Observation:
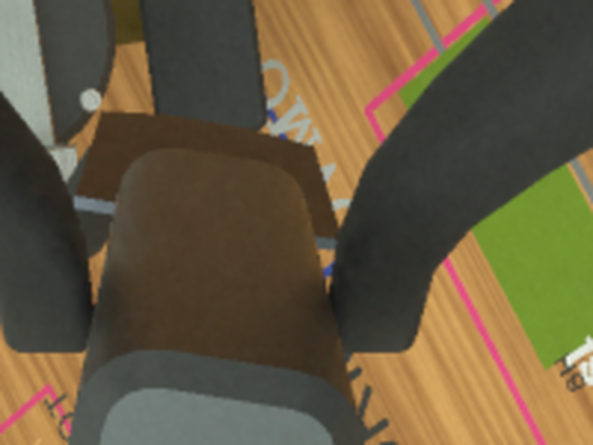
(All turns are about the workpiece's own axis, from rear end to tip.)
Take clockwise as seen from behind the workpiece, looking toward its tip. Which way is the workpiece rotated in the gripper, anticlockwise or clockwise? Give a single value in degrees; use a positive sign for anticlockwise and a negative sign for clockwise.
-10
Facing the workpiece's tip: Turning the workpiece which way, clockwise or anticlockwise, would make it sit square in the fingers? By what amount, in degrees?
10° clockwise
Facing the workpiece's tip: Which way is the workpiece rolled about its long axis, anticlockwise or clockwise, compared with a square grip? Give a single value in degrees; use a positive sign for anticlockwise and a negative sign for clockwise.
10
